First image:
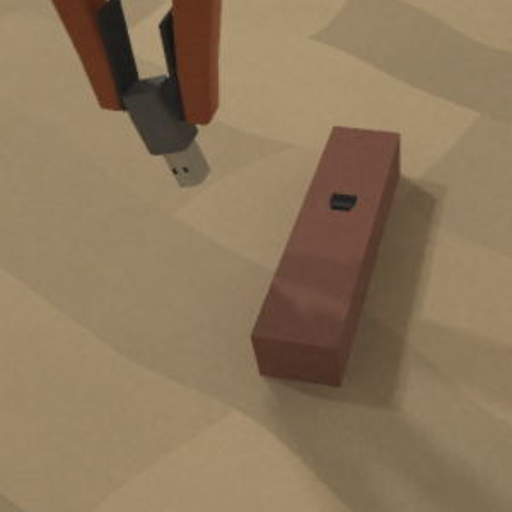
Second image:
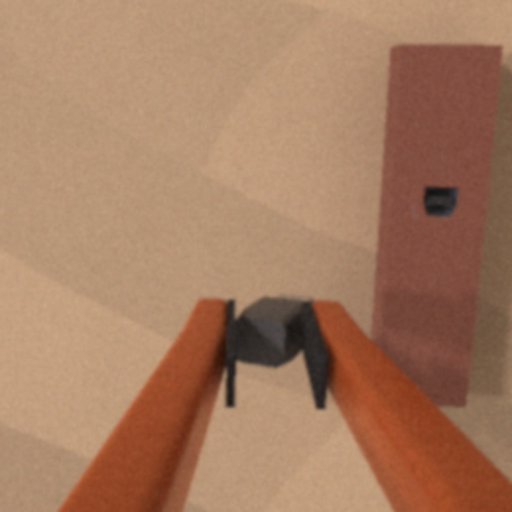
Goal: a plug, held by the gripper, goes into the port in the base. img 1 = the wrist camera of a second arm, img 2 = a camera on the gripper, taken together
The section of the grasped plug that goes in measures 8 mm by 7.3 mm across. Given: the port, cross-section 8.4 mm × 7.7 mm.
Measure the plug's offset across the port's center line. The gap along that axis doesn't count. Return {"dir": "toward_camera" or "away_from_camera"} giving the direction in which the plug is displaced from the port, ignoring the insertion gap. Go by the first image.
{"dir": "toward_camera"}
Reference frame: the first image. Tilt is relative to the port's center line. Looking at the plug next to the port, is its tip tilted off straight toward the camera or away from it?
Its tip is tilted off toward the camera.
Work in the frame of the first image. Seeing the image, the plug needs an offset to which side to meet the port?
The right
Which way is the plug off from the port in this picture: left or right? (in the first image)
left
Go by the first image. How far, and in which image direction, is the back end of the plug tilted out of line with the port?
13° to the left
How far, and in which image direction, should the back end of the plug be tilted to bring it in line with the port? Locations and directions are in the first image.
13° to the right
